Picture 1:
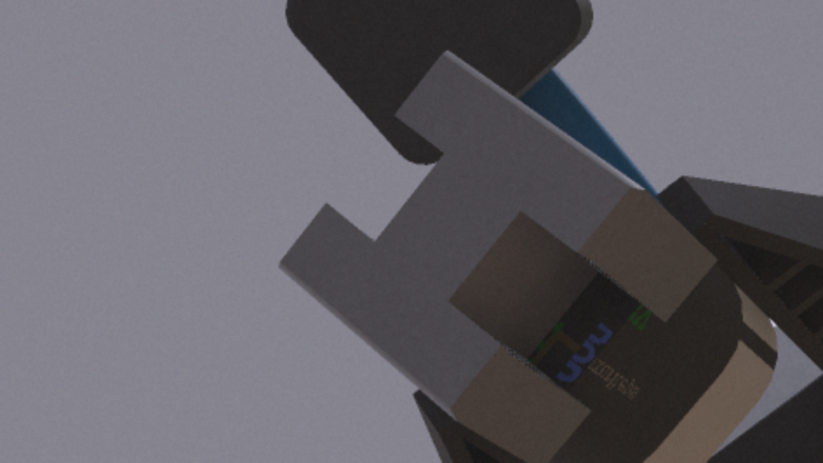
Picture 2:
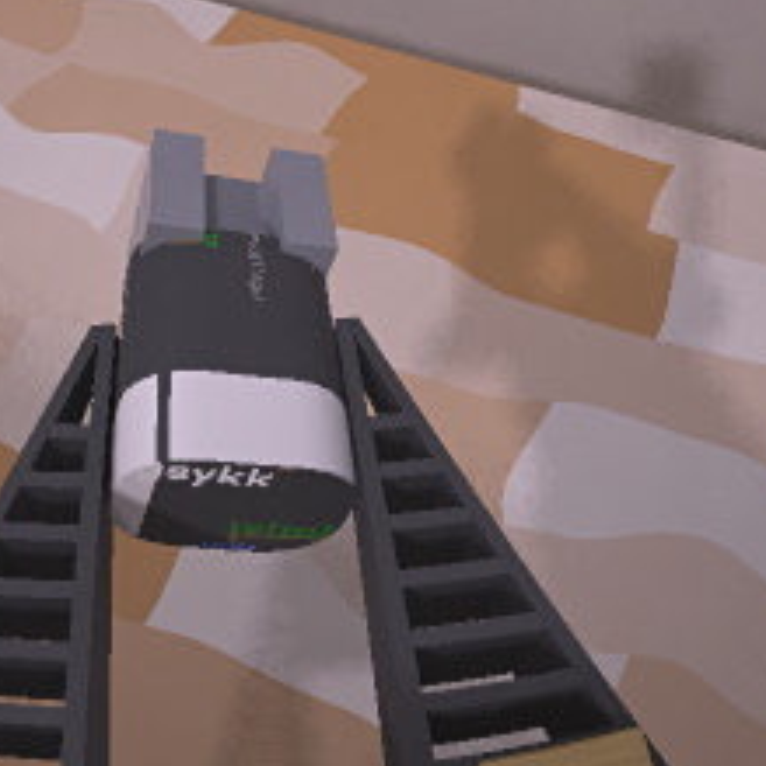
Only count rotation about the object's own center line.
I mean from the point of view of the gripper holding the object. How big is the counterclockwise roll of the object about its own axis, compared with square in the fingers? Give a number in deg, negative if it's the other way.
-14
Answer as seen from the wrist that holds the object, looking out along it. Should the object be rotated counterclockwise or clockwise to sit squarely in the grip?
counterclockwise
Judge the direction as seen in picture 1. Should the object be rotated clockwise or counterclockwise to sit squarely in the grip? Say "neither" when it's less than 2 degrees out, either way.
clockwise
